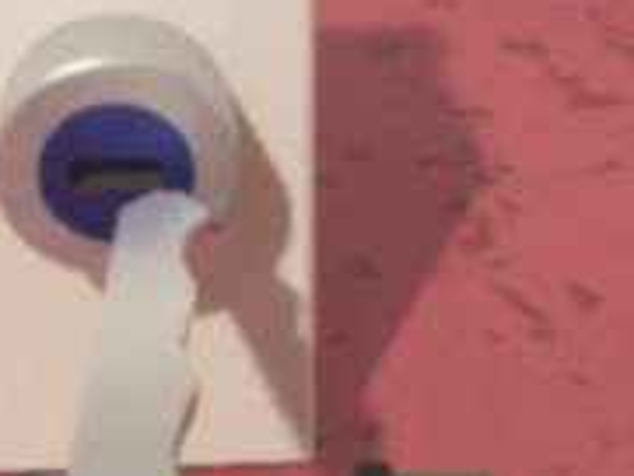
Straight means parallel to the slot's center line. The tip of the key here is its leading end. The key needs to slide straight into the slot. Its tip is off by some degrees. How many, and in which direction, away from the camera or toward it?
2 degrees, away from the camera.

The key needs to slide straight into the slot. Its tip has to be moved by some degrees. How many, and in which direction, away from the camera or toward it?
2 degrees, toward the camera.

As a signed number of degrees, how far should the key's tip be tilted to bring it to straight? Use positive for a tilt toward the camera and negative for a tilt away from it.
+2°

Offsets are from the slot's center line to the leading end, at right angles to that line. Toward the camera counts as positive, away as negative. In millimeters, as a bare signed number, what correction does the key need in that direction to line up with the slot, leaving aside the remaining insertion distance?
1

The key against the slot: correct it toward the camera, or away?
toward the camera

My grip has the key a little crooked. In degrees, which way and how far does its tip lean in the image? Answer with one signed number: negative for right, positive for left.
-6°

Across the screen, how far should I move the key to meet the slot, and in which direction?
4 mm to the left

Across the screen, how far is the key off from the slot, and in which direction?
4 mm to the right

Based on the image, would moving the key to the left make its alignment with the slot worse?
No
